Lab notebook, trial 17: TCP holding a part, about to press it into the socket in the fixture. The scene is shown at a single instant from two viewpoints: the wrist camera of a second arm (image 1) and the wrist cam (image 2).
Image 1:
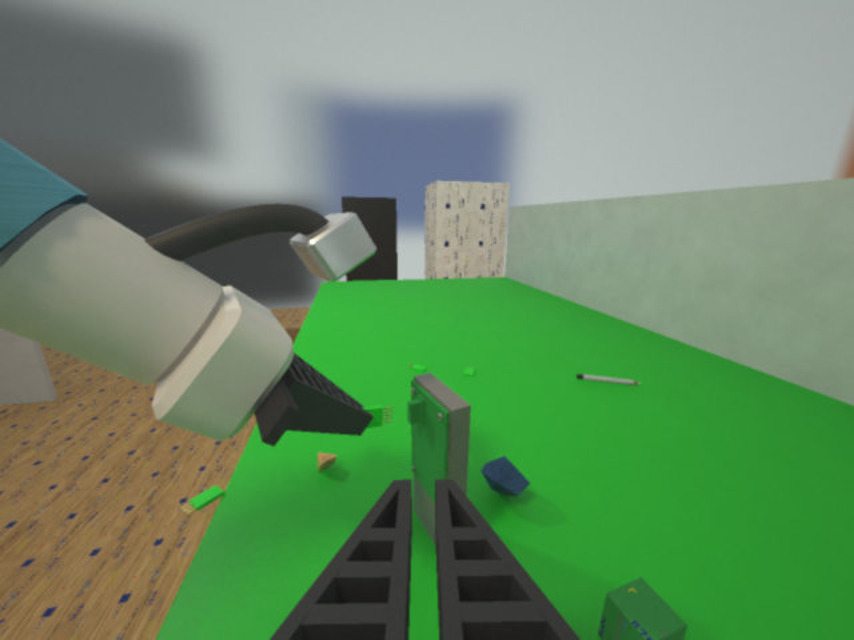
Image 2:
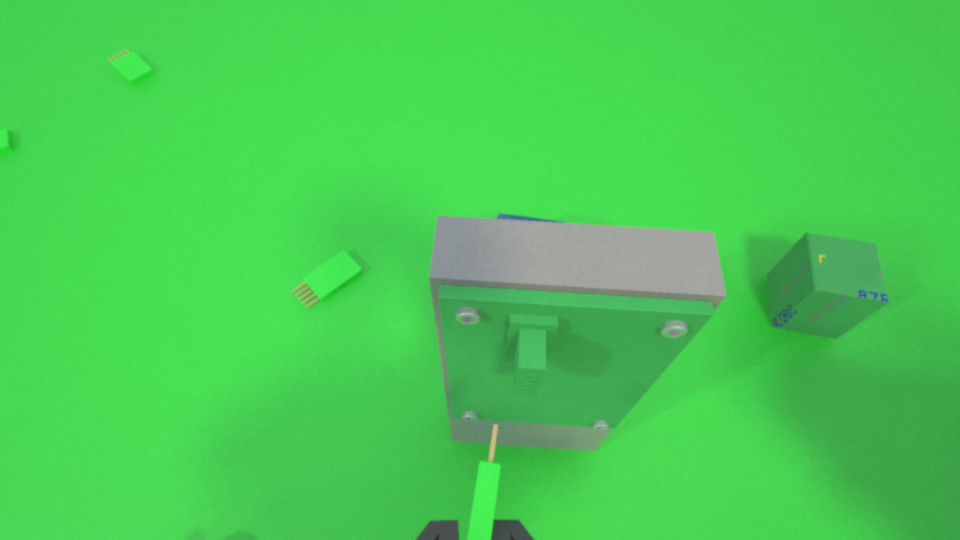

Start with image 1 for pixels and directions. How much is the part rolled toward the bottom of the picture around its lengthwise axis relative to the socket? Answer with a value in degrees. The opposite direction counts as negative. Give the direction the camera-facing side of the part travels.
0

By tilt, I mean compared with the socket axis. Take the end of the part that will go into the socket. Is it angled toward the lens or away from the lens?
Toward the lens

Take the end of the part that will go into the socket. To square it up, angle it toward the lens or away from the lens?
Away from the lens

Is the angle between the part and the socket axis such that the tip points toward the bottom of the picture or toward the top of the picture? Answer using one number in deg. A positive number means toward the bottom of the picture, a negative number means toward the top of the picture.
+7

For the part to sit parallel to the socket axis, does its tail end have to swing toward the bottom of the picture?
yes

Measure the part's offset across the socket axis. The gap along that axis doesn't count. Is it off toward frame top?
Yes

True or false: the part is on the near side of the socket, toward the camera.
False

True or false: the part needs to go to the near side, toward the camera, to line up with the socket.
True
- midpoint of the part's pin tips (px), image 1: [392, 414]
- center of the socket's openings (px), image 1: [409, 413]
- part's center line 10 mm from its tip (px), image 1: [377, 416]
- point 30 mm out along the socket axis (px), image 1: [366, 424]
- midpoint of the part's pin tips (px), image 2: [494, 435]
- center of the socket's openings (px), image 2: [528, 383]
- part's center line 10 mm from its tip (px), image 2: [486, 491]
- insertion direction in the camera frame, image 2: [0.07, -0.85, 0.52]
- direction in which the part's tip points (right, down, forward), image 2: [0.16, -0.79, 0.59]
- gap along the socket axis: 9.9 mm
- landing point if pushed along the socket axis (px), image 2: [497, 383]
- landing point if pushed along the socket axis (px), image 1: [405, 410]

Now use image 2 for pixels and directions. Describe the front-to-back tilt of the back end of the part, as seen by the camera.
Leaning toward the camera
